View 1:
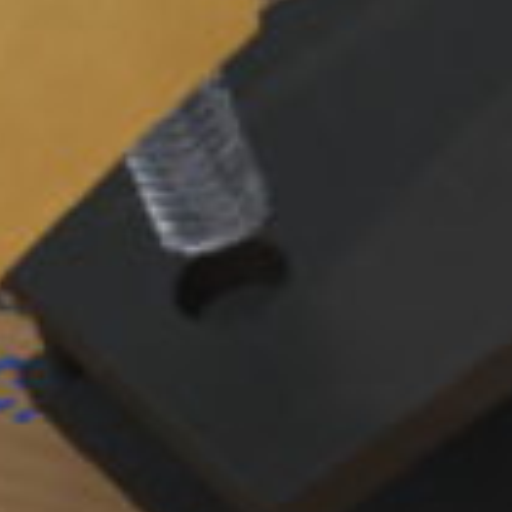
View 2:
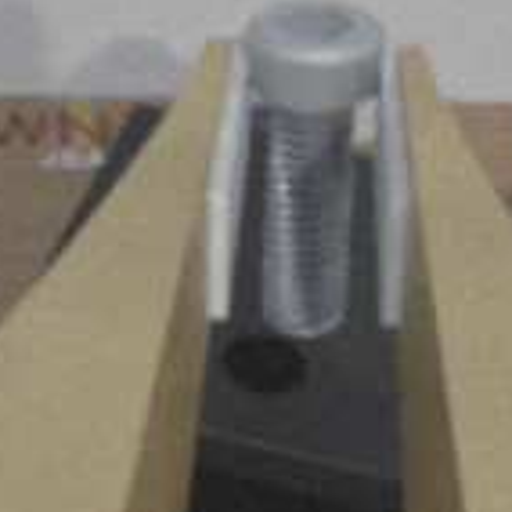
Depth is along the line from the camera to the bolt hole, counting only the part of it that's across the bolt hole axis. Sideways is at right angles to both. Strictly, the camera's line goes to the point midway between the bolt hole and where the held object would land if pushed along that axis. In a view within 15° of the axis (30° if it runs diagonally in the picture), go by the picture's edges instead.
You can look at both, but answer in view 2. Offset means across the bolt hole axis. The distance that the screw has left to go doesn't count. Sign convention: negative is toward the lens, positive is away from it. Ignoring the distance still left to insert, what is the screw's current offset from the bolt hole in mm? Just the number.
-1.1

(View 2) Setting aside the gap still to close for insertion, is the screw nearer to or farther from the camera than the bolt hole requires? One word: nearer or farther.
nearer

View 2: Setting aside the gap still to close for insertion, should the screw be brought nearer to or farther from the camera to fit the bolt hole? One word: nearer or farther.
farther

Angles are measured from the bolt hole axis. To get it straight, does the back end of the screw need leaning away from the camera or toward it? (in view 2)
Toward the camera

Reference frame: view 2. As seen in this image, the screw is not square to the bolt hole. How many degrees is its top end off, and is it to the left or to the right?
7.6 degrees, to the left

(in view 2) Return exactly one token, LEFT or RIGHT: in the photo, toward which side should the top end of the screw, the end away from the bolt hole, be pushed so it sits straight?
RIGHT

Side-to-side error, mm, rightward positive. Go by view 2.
4.2 mm

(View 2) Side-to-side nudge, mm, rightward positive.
-4.2 mm
